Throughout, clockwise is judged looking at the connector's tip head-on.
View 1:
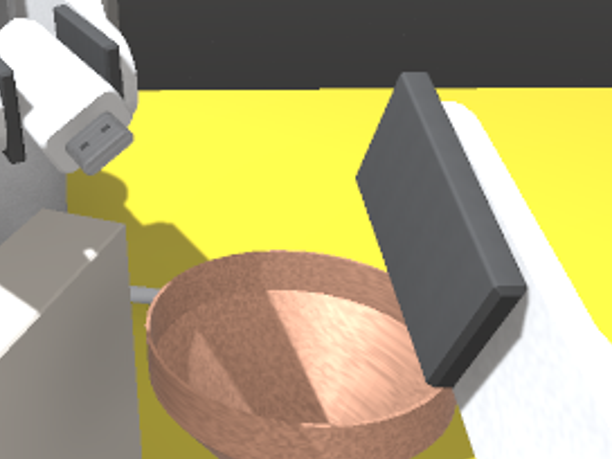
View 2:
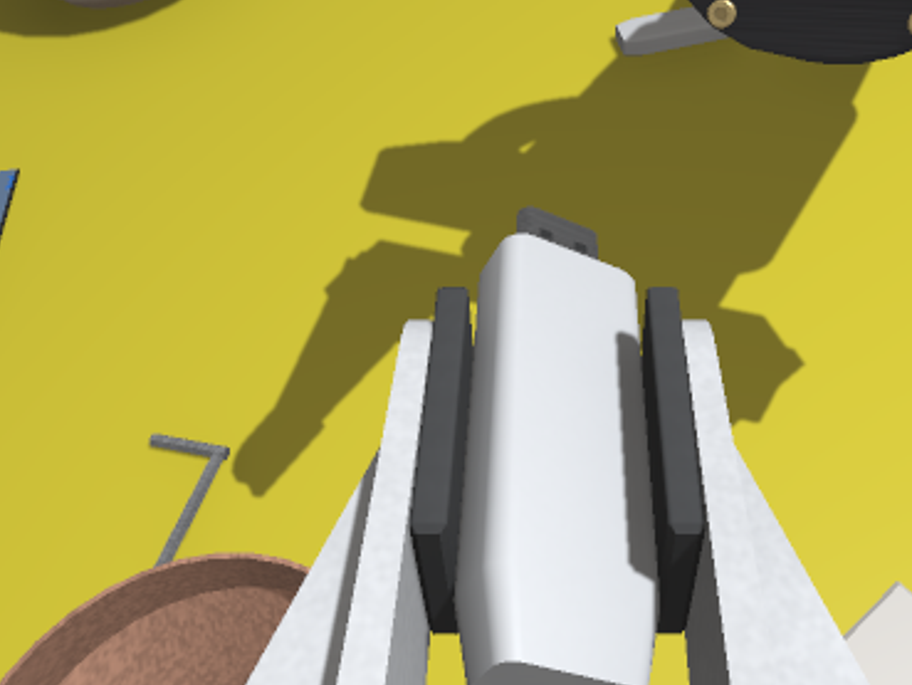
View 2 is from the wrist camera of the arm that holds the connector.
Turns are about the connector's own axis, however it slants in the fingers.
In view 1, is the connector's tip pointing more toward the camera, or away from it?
Toward

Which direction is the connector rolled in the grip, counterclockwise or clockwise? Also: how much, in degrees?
Counterclockwise, 28°

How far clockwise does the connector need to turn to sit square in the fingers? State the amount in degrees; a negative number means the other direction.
28
